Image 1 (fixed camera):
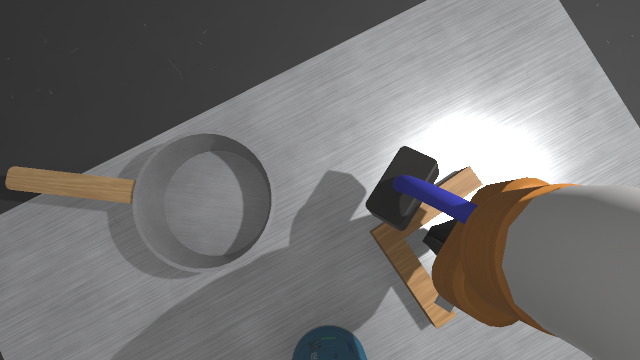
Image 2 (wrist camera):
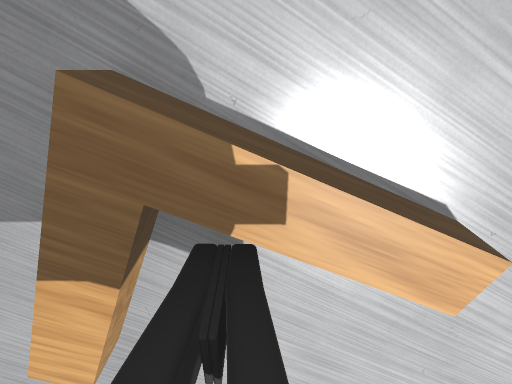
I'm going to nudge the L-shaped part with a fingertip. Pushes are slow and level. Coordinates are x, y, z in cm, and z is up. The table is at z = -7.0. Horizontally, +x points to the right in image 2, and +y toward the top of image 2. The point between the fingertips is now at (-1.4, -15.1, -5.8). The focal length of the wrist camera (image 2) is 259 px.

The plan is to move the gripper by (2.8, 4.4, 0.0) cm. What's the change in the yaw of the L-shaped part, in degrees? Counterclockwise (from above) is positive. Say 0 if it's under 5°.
18
